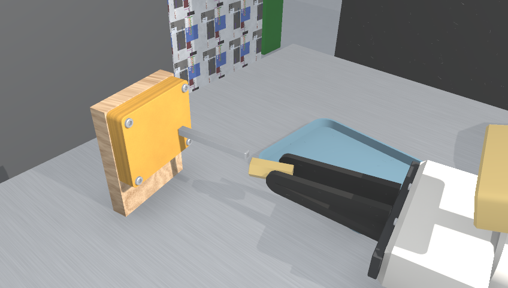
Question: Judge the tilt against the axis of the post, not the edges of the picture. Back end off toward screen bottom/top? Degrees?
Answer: Toward screen top, 10°

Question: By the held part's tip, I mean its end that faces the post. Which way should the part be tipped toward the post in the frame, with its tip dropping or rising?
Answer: rising

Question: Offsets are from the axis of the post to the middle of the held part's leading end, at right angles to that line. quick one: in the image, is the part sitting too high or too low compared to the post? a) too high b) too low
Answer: b

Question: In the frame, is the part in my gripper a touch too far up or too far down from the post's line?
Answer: down

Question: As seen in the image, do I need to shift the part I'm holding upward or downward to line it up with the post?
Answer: upward

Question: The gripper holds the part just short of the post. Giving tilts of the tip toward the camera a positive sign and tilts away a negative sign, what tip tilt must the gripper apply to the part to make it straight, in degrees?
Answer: -13°

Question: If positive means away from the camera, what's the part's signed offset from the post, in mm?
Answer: +7.4 mm
